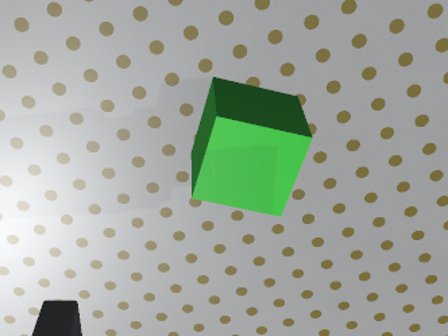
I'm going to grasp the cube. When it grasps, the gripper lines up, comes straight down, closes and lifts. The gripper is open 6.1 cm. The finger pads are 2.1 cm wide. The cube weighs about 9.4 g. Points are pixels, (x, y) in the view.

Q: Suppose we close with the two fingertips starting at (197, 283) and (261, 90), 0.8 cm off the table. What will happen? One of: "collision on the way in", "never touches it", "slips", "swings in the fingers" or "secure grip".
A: secure grip
